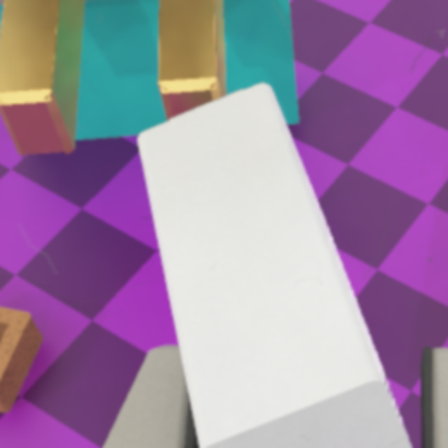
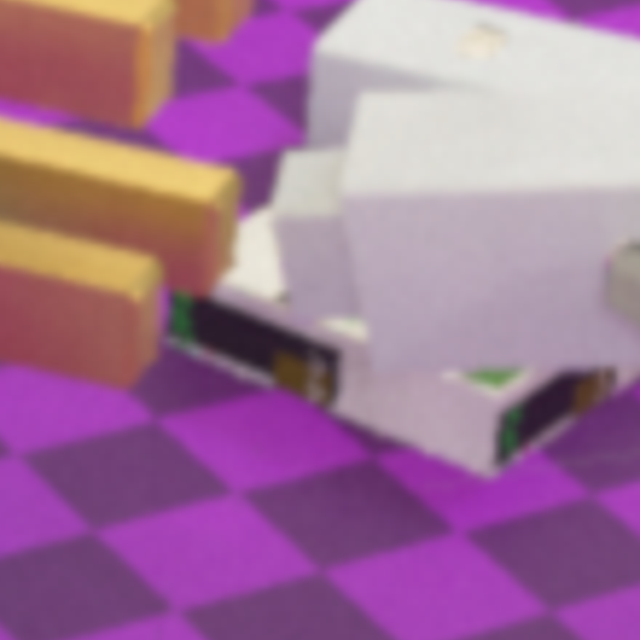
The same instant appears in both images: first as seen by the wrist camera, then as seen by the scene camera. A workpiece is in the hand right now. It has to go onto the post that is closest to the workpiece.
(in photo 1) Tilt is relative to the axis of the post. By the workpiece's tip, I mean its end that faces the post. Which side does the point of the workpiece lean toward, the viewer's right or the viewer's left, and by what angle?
The viewer's left, 9°
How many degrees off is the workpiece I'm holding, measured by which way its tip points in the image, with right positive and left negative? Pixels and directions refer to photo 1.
-9°
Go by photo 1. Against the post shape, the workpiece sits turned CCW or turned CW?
CCW
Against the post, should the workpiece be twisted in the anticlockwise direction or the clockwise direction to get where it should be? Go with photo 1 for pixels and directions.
clockwise
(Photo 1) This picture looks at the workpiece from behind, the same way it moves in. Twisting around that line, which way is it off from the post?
Counterclockwise.
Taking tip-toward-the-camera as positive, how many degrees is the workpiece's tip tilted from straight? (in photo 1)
-12 degrees
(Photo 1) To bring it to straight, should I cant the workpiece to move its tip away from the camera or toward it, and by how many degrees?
Tip toward the camera, 12°
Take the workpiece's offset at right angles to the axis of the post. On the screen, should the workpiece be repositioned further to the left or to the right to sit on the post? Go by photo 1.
It should be repositioned further to the left.
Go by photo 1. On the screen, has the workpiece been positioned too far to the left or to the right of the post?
It has been positioned too far to the right.
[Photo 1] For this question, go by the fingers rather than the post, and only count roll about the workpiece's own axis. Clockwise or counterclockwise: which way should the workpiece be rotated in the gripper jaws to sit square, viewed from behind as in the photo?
Clockwise
